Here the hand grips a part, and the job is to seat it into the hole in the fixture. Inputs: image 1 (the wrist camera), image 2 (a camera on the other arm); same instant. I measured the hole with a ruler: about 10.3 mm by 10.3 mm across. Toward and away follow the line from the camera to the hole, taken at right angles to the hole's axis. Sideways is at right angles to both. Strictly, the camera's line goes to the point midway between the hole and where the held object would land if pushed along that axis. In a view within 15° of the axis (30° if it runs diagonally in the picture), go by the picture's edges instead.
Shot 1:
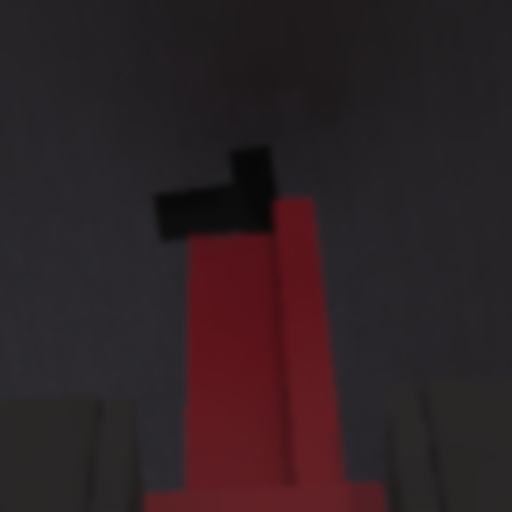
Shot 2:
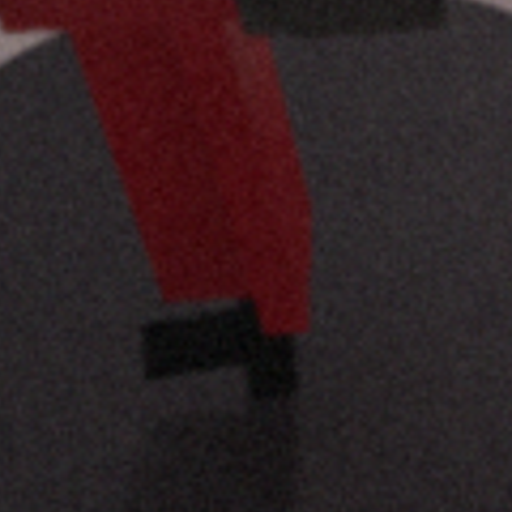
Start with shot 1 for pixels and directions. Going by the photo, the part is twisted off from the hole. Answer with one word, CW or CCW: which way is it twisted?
CW

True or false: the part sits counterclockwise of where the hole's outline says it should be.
False.

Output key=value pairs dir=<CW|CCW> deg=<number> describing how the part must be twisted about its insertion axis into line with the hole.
dir=CCW deg=6

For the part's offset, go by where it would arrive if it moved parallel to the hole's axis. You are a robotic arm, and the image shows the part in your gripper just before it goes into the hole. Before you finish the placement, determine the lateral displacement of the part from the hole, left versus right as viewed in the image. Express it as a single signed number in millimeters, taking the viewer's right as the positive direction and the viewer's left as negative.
+2.7 mm

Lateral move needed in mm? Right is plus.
-2.7 mm

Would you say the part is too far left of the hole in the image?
No
